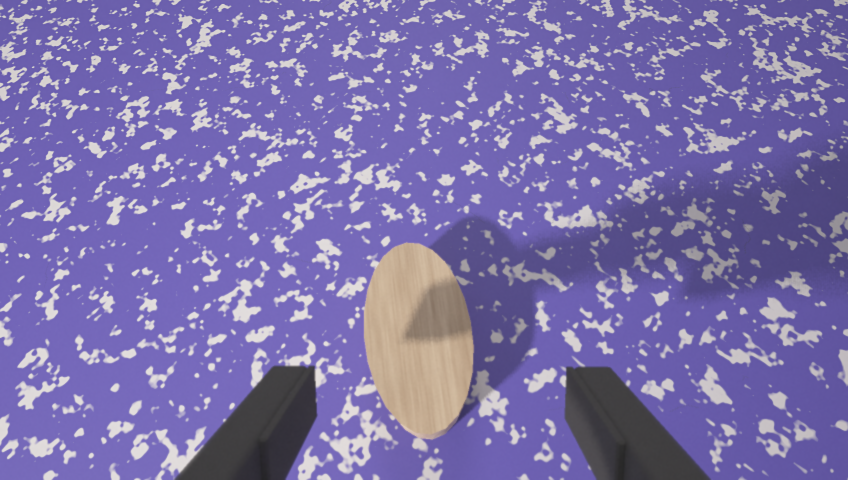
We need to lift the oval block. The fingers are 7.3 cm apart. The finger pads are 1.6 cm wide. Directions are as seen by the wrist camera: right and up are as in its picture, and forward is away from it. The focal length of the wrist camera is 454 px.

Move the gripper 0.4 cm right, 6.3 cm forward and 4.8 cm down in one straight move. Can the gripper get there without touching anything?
No

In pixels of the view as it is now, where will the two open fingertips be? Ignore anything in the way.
(358, 453) and (528, 455)
